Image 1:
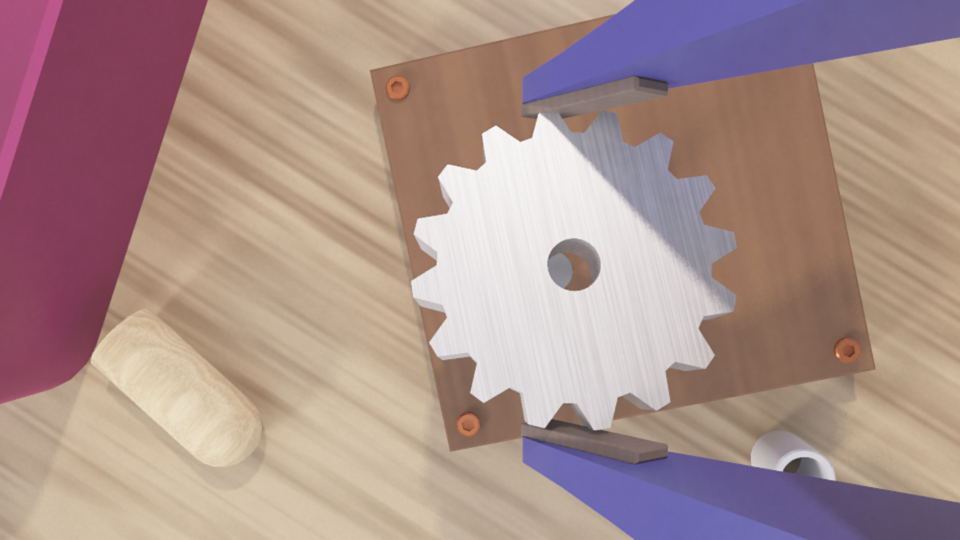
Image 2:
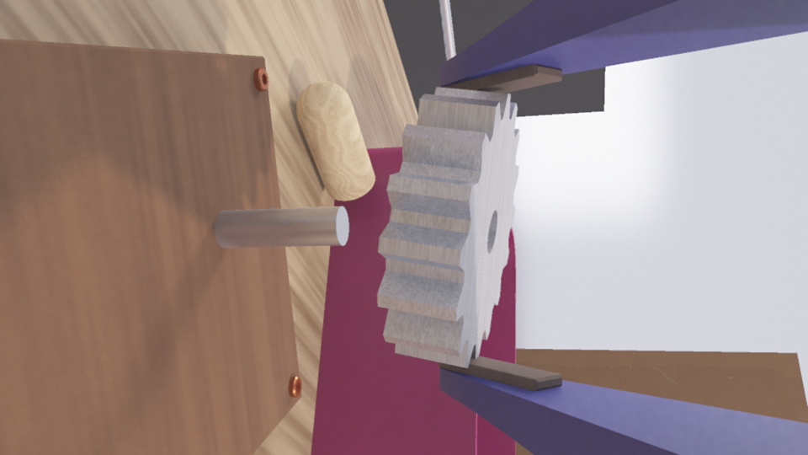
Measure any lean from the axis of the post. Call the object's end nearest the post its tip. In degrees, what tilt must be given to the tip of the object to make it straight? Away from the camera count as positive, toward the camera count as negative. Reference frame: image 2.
-3°

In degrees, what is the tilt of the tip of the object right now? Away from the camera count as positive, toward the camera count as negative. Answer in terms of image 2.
+3°

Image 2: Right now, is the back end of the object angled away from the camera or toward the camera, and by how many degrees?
Toward the camera, 3 degrees

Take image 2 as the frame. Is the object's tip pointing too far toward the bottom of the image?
No

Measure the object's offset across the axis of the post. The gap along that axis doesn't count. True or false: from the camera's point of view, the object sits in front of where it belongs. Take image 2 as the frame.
True

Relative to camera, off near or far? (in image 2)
Near
